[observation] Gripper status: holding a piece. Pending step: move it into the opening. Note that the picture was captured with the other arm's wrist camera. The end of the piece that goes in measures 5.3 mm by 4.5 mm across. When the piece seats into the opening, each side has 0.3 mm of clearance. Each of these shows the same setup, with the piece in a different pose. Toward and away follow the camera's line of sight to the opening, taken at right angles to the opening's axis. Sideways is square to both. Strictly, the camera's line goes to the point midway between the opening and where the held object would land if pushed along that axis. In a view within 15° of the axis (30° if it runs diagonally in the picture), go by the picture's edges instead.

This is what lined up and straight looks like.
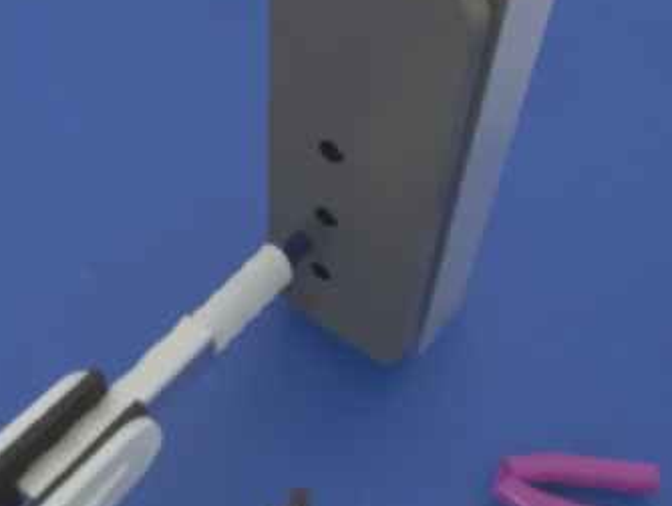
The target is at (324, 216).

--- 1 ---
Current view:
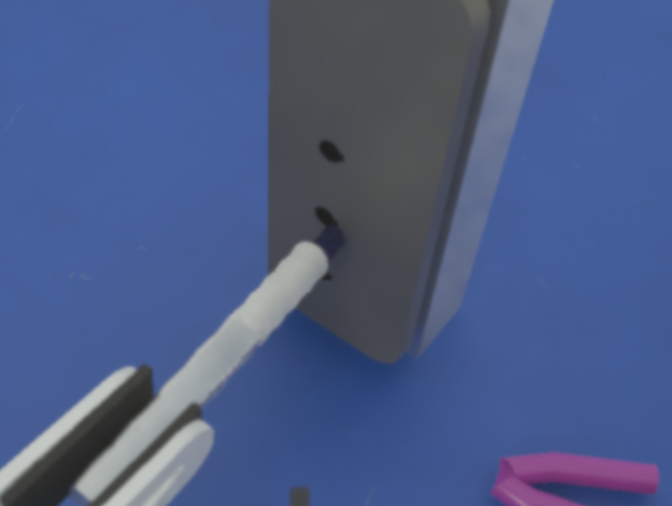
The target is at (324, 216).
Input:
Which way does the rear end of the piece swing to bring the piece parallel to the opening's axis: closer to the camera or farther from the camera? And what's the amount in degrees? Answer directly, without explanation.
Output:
1° farther
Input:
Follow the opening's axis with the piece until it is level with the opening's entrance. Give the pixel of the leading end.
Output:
(341, 226)

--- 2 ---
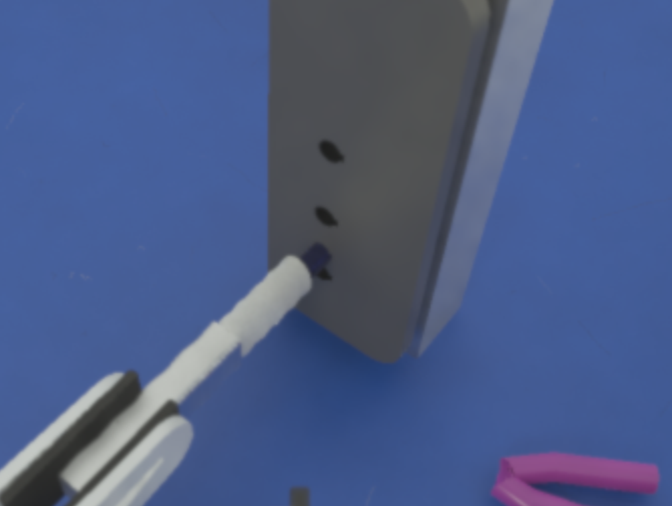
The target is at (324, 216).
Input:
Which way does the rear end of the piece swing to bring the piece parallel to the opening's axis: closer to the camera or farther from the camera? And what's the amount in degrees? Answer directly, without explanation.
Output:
1° farther
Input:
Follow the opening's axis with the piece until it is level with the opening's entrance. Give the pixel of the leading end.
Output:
(321, 249)

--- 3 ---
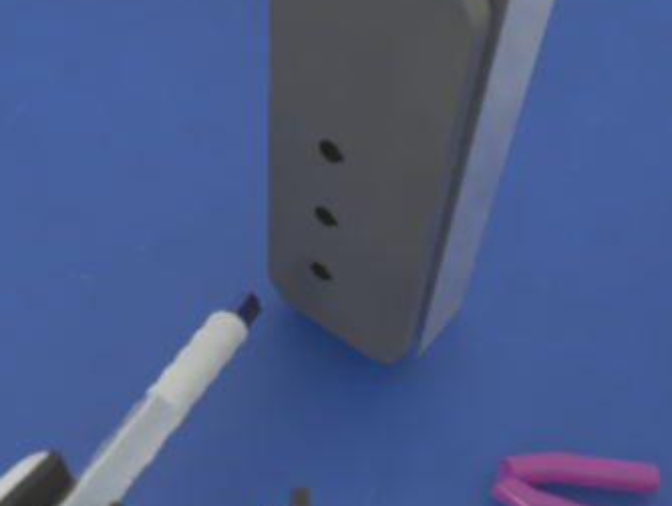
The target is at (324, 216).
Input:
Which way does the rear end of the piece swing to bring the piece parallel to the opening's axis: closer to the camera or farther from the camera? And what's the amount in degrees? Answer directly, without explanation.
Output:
9° farther
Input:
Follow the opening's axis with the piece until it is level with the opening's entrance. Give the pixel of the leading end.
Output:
(322, 227)

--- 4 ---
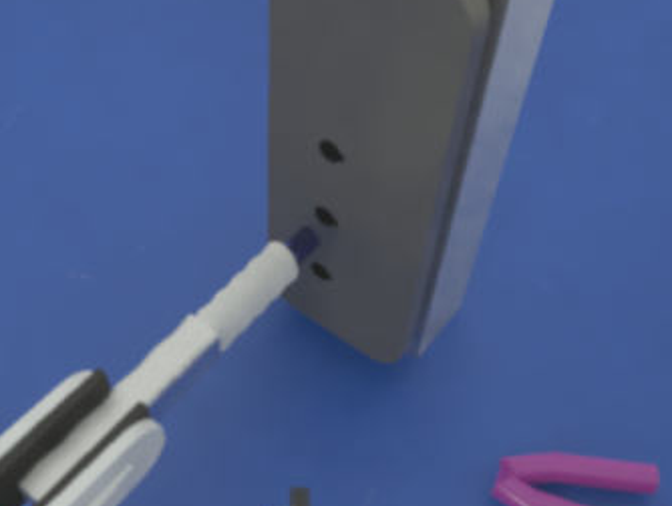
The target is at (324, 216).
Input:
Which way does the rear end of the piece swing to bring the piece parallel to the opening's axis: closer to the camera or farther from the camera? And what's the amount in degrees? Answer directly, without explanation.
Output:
2° closer
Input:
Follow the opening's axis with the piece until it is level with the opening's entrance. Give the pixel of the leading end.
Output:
(331, 212)
